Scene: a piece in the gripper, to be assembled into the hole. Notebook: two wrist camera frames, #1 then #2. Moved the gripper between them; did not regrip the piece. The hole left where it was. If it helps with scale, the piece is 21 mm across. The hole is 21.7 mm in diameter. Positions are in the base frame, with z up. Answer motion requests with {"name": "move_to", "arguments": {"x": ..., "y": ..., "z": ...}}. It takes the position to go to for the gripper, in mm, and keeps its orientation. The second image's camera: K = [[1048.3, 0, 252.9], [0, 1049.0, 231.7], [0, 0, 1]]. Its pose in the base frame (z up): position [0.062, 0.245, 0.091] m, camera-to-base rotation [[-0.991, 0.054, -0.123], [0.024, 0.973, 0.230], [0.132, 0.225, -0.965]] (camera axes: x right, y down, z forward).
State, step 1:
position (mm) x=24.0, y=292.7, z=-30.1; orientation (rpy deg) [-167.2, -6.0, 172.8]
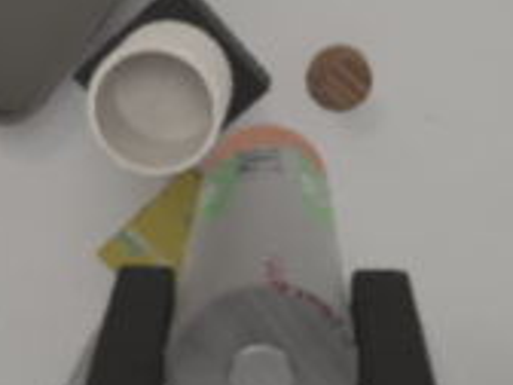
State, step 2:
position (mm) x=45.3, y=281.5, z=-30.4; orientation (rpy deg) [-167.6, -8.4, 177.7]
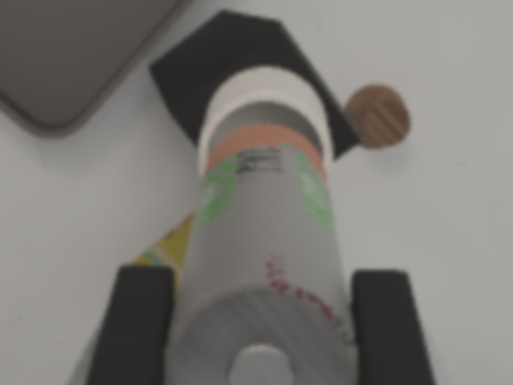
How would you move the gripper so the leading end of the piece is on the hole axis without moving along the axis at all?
{"name": "move_to", "arguments": {"x": 45.4, "y": 281.4, "z": -30.4}}
